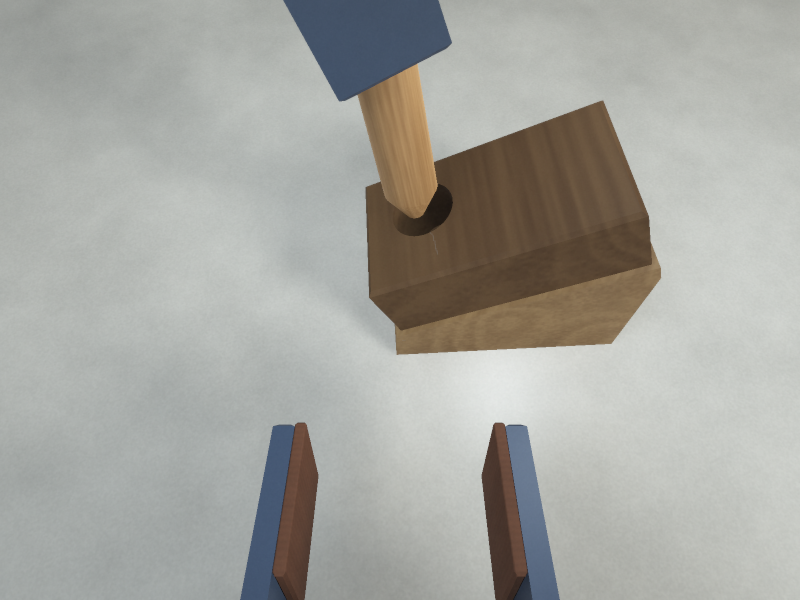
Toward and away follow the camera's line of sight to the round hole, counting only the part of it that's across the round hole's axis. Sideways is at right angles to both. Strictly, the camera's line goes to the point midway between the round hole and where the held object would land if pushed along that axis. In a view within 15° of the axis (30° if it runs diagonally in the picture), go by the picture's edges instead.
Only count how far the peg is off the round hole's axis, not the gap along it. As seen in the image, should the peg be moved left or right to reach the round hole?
Right
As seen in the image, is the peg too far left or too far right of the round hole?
Too far left
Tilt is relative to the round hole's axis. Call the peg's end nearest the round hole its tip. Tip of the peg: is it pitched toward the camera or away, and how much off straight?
Toward, 2°
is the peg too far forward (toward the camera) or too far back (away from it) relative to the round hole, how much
too far forward, 3.6 mm
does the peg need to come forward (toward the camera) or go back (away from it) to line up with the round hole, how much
back, 3.6 mm
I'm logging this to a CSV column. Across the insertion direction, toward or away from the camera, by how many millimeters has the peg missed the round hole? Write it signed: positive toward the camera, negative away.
3.6
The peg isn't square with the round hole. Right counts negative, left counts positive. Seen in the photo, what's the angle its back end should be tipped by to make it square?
15°
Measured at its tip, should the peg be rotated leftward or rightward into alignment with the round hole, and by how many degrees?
Rightward, 15°
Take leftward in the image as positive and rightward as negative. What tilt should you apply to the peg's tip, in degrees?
-15°
